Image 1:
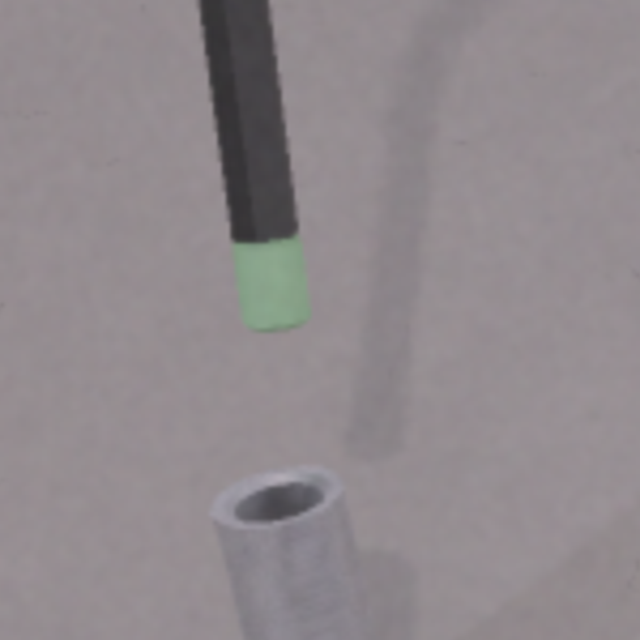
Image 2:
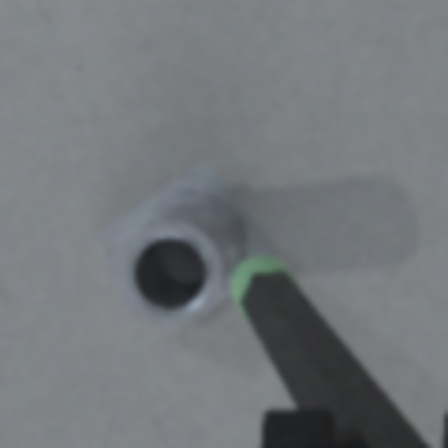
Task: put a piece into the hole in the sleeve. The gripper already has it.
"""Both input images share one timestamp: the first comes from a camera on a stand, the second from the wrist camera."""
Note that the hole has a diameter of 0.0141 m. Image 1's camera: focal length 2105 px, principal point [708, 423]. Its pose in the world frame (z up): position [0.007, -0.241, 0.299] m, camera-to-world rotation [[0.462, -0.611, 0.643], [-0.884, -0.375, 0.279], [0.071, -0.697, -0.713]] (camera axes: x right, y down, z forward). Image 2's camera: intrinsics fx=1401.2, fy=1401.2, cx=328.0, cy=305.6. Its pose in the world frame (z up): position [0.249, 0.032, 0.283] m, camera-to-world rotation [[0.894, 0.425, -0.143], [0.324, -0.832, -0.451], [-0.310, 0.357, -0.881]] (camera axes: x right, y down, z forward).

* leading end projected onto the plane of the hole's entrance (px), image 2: [265, 269]
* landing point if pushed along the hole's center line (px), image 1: [304, 443]
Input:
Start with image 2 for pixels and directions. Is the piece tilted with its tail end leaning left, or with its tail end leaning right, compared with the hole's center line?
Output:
right
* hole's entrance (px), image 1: [277, 496]
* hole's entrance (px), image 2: [169, 274]
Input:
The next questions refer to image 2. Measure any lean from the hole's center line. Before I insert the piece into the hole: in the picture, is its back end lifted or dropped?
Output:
Dropped
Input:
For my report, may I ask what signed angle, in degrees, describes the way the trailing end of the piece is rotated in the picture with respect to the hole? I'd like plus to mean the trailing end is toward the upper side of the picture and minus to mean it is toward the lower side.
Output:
-2°
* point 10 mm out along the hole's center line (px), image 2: [163, 281]
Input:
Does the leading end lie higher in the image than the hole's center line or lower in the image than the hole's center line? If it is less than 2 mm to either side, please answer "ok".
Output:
ok
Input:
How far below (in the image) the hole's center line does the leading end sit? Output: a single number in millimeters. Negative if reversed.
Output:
-1
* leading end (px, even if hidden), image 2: [261, 285]
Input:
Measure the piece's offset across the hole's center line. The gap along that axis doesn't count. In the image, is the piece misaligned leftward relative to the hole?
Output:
No
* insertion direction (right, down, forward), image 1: [0.12, 0.89, 0.43]
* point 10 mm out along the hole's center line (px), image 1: [264, 439]
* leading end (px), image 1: [277, 324]
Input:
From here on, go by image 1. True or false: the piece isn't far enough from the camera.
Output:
False
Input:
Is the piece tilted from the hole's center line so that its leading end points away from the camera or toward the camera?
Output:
toward
